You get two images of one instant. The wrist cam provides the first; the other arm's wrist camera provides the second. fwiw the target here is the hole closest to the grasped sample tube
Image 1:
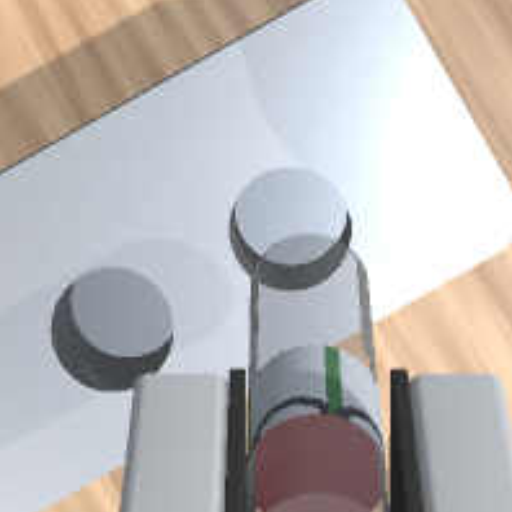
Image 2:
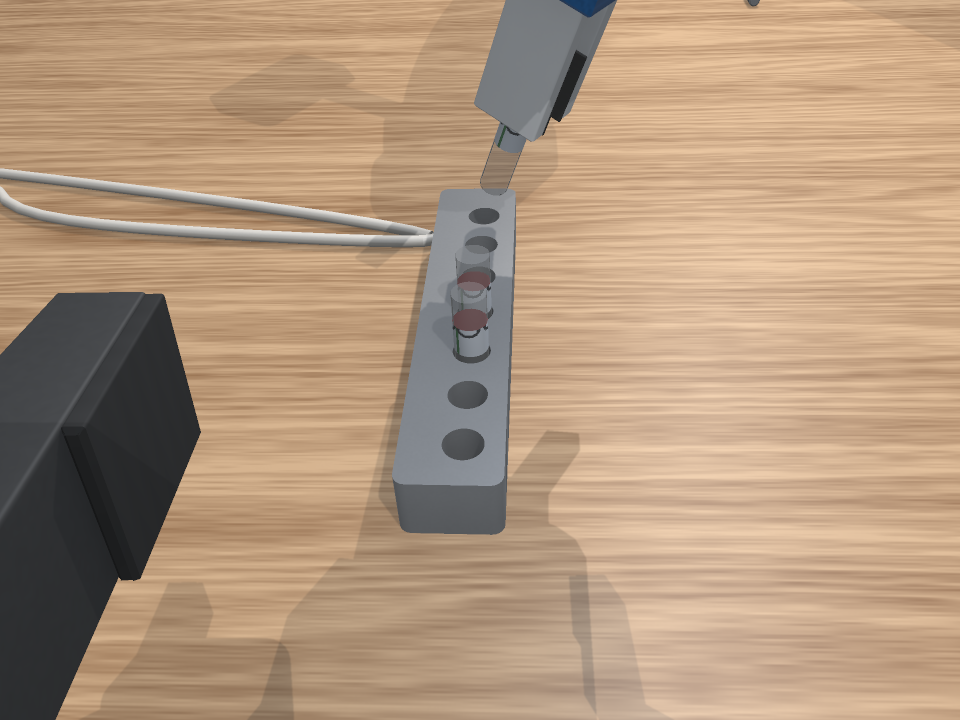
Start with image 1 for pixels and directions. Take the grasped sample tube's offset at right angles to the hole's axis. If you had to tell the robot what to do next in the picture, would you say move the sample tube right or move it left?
I'd say move it left.

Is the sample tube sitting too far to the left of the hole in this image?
No

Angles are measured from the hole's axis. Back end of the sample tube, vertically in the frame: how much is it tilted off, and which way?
20°, down

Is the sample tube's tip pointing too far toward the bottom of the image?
No

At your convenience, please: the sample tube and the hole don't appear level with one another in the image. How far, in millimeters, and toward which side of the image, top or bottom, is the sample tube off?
Toward the bottom, 3 mm
